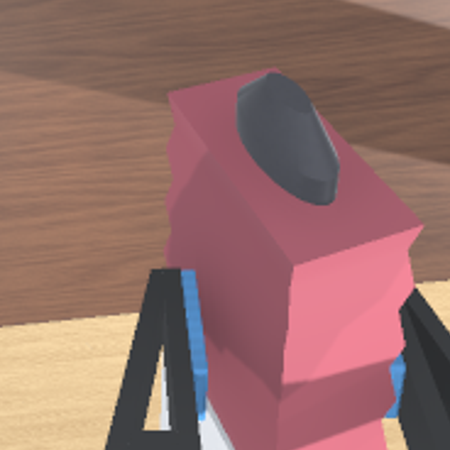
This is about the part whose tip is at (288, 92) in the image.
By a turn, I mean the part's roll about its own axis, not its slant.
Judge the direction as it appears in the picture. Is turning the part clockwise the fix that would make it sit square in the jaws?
Yes
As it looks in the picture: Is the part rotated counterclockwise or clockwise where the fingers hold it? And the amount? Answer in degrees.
20° counterclockwise
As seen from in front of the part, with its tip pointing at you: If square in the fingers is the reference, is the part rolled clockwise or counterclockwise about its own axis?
Counterclockwise
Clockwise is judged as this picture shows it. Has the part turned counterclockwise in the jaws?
Yes
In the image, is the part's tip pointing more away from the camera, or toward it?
Toward
